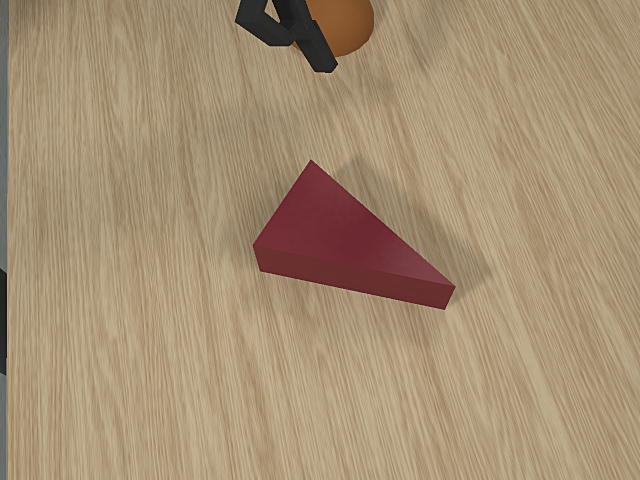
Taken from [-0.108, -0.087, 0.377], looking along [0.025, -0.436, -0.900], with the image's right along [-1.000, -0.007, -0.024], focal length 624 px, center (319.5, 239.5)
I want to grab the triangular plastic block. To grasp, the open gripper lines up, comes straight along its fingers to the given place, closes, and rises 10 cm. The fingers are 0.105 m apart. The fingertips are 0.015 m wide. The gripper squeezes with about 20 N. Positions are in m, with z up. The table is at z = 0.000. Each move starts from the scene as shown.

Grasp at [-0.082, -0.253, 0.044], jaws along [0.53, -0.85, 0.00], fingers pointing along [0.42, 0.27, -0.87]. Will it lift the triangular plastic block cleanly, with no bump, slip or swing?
No

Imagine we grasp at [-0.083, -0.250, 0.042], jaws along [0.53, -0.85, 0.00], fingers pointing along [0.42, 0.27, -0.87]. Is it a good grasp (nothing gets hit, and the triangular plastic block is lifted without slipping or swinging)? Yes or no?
No

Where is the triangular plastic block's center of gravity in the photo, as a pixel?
[337, 242]
